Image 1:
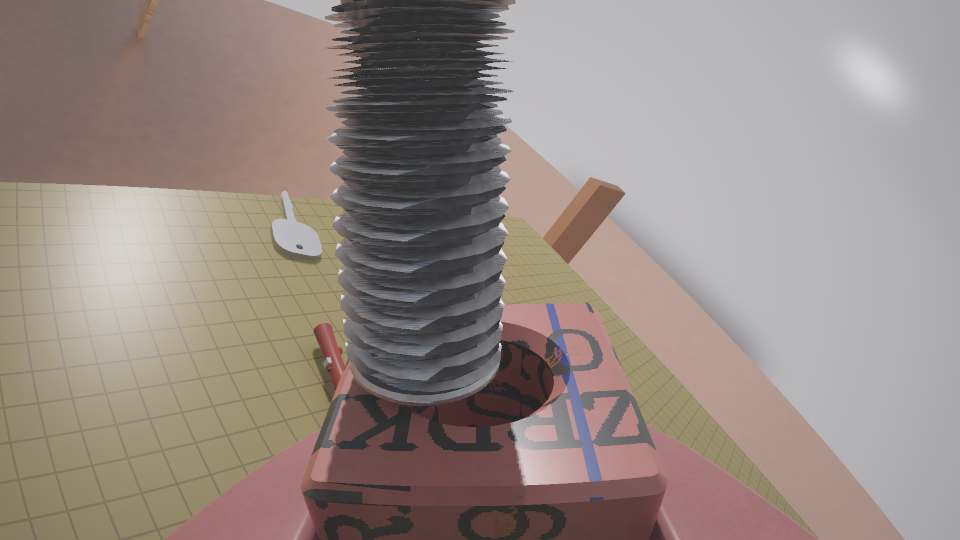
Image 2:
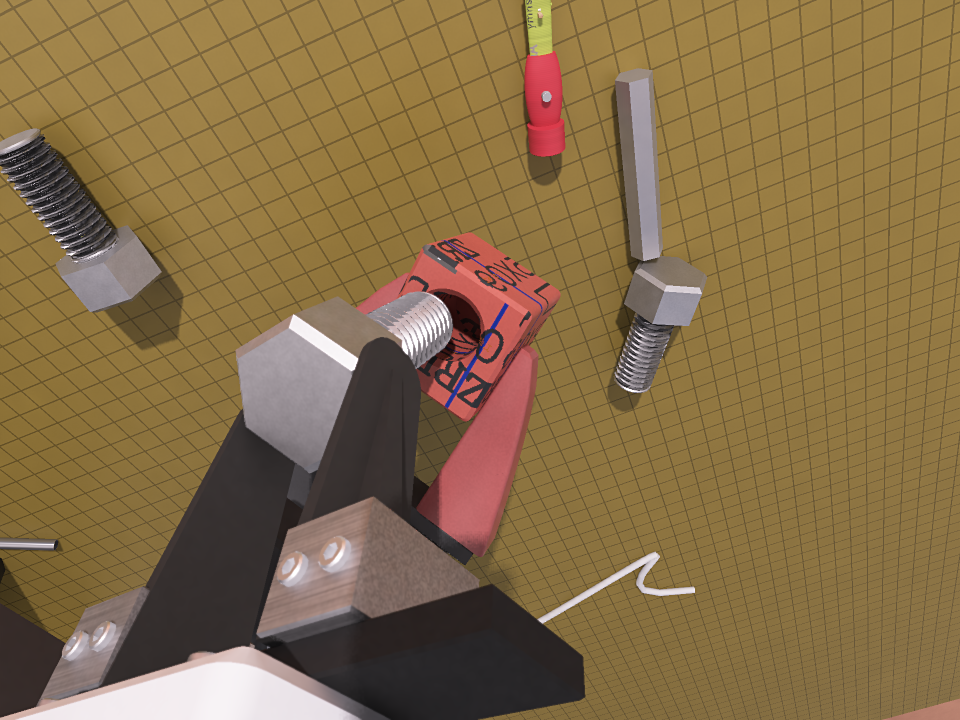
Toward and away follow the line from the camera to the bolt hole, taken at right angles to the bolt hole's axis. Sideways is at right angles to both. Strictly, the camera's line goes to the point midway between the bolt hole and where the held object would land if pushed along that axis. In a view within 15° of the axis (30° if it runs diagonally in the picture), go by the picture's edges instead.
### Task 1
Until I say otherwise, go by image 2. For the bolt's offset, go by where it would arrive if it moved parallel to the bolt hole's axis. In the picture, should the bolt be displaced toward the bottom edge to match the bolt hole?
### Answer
Yes
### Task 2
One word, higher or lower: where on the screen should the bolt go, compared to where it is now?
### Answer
lower
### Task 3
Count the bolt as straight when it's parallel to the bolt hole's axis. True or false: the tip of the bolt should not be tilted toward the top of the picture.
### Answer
True
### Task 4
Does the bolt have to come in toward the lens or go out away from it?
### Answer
in
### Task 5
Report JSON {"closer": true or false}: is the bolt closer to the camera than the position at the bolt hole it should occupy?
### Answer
{"closer": false}
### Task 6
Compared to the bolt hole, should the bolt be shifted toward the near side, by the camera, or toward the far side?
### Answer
Toward the near side, 4.5 mm.
